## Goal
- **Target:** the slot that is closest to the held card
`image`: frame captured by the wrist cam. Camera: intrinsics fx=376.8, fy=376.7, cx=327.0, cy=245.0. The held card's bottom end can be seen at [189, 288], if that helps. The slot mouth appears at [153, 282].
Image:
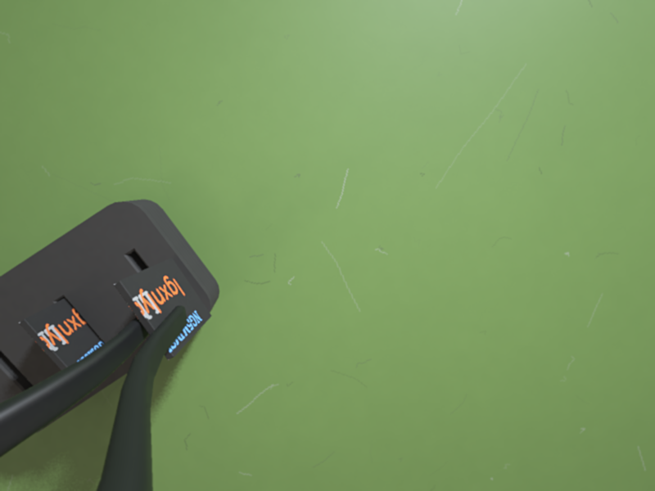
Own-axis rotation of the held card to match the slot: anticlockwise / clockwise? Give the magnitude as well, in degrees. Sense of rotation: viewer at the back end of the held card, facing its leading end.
1° anticlockwise

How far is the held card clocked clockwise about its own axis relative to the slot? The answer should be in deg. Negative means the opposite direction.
1

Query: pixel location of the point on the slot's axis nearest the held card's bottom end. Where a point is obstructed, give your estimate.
[151, 284]

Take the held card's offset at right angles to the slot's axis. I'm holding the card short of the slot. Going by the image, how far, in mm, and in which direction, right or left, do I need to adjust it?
12.4 mm, left

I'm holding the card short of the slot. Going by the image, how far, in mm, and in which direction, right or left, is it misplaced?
12.4 mm, right

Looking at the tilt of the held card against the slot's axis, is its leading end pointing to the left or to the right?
Right

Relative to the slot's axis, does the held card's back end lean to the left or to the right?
Left

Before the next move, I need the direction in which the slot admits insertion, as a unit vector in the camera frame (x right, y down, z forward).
[-0.11, -0.16, 0.98]

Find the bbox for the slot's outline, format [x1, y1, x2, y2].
[126, 250, 179, 313]

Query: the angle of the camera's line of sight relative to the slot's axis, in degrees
23

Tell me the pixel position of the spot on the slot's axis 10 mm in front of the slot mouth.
[142, 290]

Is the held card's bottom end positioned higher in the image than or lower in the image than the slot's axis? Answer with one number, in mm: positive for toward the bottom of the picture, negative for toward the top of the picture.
1.9

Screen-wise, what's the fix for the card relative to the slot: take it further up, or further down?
Take it further up on the screen.

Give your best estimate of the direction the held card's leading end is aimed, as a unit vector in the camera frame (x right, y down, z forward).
[0.01, -0.15, 0.99]

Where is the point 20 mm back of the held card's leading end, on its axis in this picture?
[164, 306]

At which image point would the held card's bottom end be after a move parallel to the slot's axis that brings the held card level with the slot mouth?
[191, 286]

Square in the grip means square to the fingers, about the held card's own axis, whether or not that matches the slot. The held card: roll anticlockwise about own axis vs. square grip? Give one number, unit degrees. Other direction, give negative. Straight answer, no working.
29

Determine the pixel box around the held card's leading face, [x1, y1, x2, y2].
[166, 257, 212, 318]

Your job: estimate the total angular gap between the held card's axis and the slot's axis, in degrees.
7
